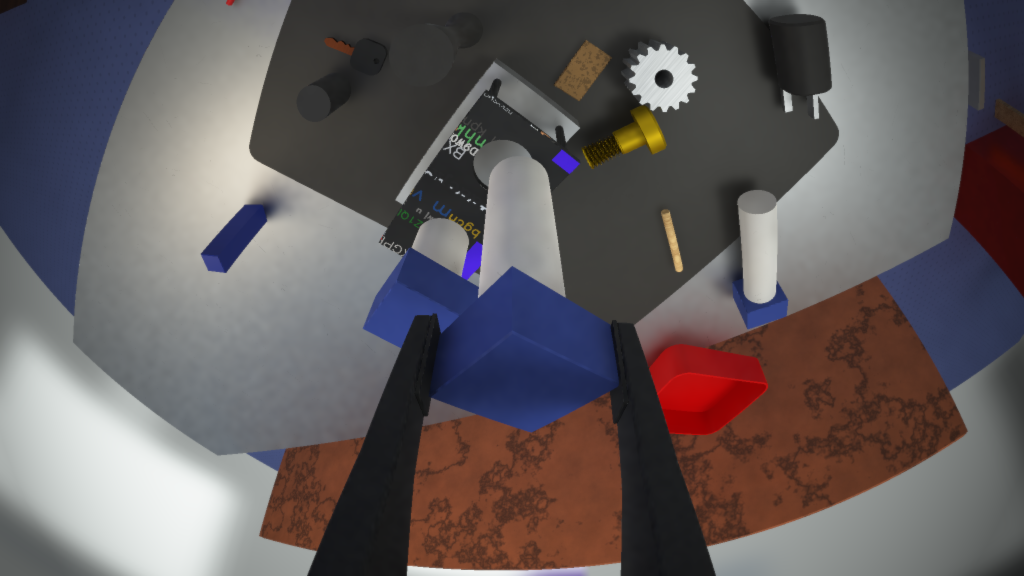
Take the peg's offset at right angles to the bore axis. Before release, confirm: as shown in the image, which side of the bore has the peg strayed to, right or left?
Right
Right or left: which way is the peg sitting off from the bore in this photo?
right
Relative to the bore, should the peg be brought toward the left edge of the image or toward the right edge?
It should be brought toward the left edge.
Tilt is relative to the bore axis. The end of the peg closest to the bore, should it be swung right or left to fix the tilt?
It should be swung right.
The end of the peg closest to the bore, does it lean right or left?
It leans left.
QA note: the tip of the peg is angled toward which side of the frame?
Left
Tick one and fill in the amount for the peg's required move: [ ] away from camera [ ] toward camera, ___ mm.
Toward camera, 6.6 mm
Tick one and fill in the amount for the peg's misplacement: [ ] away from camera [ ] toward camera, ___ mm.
Away from camera, 6.6 mm
